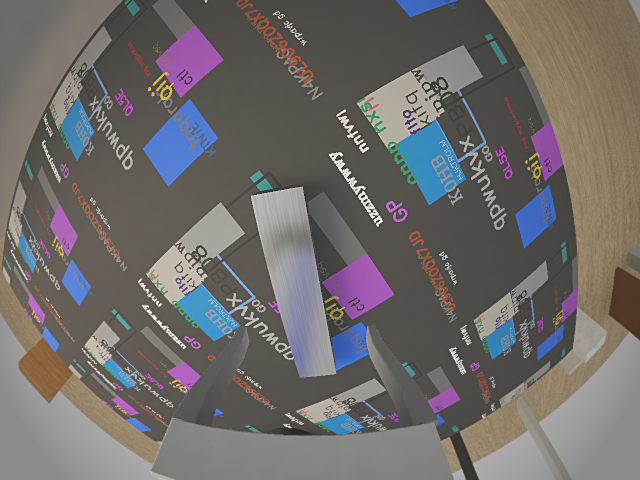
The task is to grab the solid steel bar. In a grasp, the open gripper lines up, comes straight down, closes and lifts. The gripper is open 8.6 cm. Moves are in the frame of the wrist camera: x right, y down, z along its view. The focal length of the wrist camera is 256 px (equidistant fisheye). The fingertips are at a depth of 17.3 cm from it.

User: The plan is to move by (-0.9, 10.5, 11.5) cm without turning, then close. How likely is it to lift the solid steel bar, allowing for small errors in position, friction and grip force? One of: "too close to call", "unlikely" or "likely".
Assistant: unlikely

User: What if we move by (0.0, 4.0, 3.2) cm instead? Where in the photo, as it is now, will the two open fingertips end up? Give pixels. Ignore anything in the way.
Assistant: (260, 363) and (358, 362)

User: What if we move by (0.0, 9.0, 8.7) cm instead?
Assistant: (274, 379) and (349, 378)

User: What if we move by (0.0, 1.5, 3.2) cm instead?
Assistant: (259, 338) and (359, 336)

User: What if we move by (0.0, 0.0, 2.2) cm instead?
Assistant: (255, 325) and (361, 323)

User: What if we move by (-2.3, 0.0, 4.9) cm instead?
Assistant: (238, 314) and (332, 314)

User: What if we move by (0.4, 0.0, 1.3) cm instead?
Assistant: (256, 329) and (368, 327)

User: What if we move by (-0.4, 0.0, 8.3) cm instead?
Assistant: (265, 306) and (348, 305)

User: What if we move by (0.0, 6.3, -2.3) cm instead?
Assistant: (248, 421) and (366, 421)
